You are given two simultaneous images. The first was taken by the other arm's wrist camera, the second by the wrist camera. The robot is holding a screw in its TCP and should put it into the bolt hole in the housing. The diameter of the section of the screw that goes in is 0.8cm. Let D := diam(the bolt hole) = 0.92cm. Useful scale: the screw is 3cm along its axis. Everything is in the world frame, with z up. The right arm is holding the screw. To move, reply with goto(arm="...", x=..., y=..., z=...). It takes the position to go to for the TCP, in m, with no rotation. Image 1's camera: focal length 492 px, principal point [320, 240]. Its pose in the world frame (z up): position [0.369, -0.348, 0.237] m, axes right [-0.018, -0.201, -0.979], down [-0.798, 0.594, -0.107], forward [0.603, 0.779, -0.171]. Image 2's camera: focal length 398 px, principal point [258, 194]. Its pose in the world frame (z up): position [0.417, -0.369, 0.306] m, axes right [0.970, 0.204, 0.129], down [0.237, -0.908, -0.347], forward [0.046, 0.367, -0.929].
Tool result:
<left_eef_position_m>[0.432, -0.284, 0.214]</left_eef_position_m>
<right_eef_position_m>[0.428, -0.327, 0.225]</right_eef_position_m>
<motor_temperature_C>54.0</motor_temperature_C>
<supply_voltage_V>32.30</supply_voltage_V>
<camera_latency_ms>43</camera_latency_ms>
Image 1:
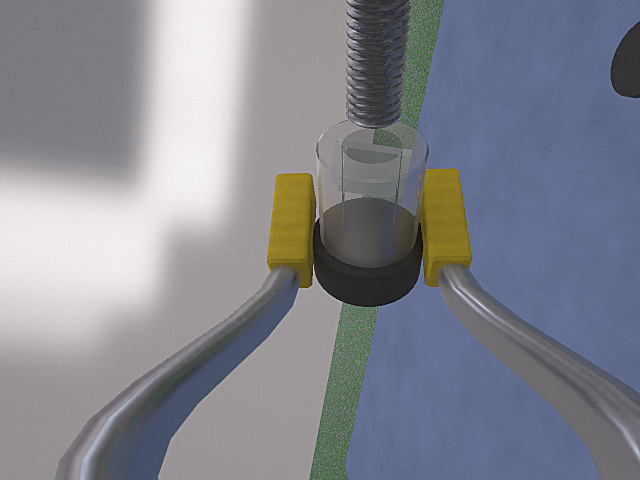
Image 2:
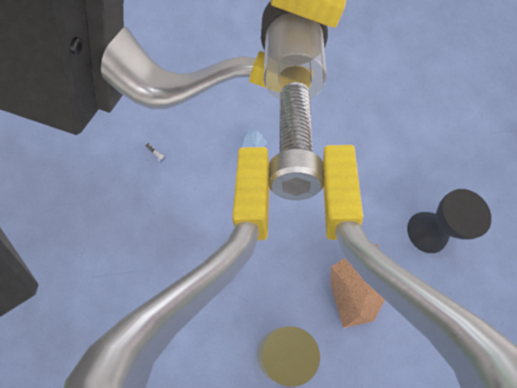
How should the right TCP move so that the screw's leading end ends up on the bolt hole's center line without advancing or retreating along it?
goto(arm="right", x=0.428, y=-0.327, z=0.225)
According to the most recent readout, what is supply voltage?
32.30 V
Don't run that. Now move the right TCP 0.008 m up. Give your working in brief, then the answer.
Now at [0.428, -0.327, 0.225]
Move by [0.000, 0.000, 0.008]
x: 0.428 + 0.000 = 0.428
y: -0.327 + 0.000 = -0.327
z: 0.225 + 0.008 = 0.233
Answer: goto(arm="right", x=0.428, y=-0.327, z=0.233)
